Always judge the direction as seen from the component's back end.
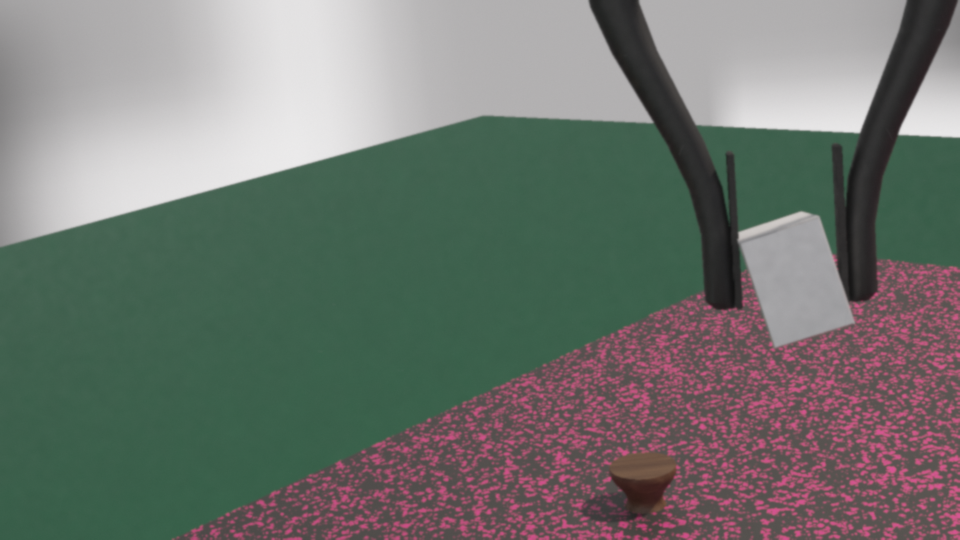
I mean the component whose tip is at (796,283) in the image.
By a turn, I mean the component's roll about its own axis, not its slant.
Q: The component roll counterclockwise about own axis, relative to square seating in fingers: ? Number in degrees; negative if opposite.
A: -15
